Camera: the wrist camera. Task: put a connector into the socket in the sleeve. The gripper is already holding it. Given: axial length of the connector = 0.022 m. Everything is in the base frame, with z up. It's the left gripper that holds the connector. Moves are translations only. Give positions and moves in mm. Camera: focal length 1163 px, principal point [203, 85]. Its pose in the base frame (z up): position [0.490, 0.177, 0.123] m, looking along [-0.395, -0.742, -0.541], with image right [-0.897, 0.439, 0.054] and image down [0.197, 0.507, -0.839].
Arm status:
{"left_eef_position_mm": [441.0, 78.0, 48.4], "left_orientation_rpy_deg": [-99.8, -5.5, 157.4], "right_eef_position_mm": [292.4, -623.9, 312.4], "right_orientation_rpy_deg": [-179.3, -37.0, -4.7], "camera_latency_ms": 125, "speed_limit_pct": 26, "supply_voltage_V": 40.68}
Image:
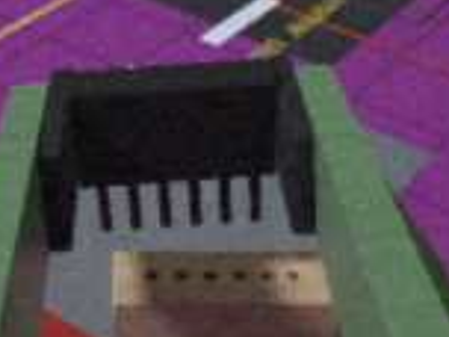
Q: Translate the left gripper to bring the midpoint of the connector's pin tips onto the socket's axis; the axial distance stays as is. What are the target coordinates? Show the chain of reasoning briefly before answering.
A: Now at [441.0, 78.0, 48.4]
Move by [-4.7, 3.0, 0.0]
x: 441.0 - 4.7 = 436.3
y: 78.0 + 3.0 = 81.0
z: 48.4 + 0.0 = 48.4
Final answer: [436.3, 81.0, 48.4]
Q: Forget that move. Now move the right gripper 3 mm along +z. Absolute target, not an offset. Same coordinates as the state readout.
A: [292.4, -623.9, 315.4]
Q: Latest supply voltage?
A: 40.68 V
